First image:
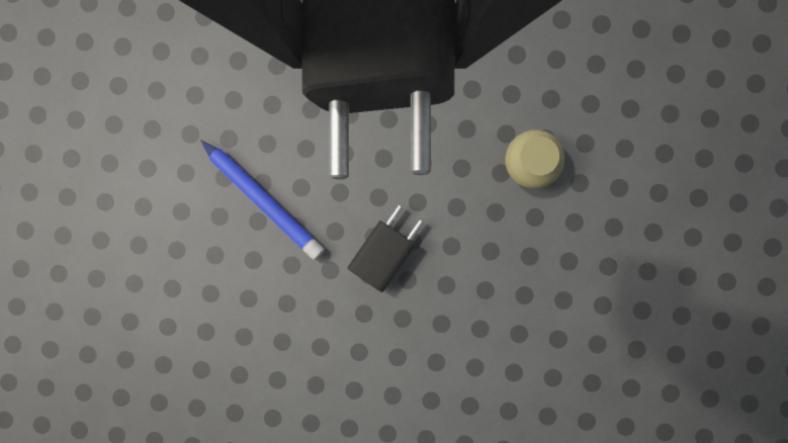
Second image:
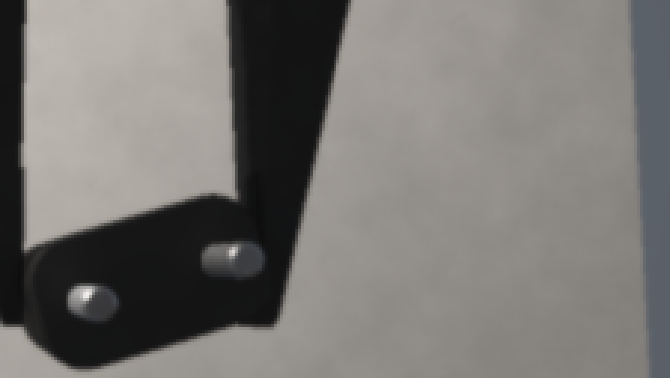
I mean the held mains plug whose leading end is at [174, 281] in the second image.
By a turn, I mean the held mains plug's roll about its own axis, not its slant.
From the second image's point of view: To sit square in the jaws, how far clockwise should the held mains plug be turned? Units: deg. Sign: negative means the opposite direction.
17
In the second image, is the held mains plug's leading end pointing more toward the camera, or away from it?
toward
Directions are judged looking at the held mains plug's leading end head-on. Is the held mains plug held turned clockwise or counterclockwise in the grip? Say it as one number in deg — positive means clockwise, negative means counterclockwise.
-17
